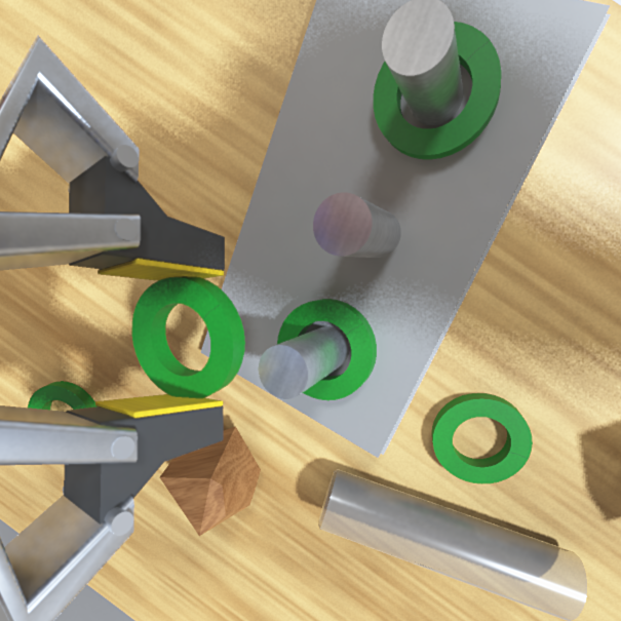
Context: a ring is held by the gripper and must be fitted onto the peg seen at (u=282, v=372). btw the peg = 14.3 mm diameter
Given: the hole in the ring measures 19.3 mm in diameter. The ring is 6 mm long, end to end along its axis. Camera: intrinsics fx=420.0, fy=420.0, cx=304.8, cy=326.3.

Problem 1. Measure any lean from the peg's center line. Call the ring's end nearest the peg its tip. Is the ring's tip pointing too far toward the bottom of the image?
No
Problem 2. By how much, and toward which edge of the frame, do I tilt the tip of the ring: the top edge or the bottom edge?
2° toward the bottom edge
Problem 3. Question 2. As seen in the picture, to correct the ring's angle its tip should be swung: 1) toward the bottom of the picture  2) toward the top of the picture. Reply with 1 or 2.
1
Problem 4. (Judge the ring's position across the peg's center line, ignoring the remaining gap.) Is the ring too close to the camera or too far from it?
Too far
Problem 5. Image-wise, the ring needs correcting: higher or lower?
Lower
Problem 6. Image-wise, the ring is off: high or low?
High
